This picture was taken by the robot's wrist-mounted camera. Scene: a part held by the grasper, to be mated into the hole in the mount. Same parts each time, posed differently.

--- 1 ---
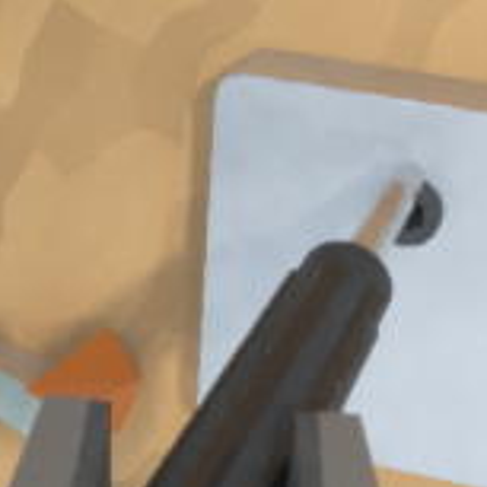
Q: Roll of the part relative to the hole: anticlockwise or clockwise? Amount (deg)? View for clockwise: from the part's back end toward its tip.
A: clockwise, 7°
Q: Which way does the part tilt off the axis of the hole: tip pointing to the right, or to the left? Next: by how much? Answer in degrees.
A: right, 2°
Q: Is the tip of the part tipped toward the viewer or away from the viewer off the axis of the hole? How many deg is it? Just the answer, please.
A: toward, 5°
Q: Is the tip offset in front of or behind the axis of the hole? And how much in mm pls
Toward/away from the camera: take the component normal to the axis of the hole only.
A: in front, 9.8 mm
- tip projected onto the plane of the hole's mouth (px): (415,163)
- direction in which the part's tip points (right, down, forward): [0.34, -0.54, 0.77]

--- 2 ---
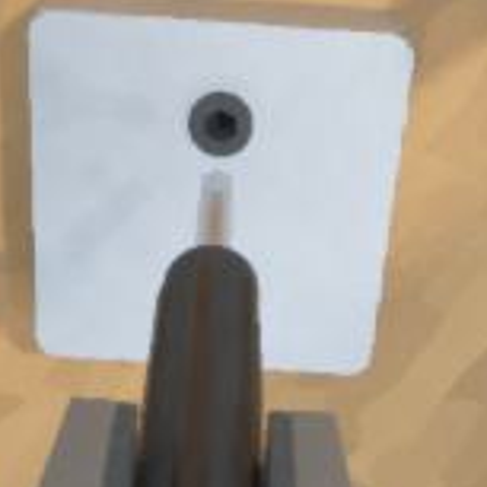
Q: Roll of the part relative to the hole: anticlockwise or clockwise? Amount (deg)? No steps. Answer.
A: 0°
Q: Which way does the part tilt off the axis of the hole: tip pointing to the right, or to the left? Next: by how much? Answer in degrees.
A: 0°
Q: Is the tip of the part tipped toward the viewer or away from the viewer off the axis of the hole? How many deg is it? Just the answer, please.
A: 0°
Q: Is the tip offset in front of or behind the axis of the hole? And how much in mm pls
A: 0.0 mm
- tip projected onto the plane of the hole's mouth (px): (220,126)
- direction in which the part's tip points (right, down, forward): [0.00, -0.53, 0.85]

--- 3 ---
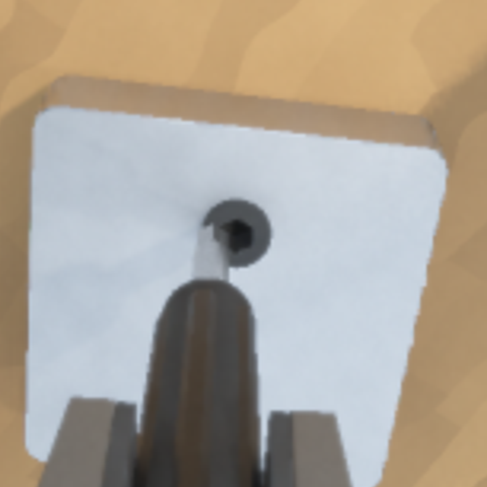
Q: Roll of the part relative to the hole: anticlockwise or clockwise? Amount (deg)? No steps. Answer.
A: anticlockwise, 3°
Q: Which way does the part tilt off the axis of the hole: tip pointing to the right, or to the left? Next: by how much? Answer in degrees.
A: 0°
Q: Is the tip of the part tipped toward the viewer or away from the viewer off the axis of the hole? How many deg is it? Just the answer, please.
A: away, 7°
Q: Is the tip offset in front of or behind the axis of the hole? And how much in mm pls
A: 0.0 mm
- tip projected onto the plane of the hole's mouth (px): (212,235)
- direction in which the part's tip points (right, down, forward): [-0.01, -0.42, 0.91]
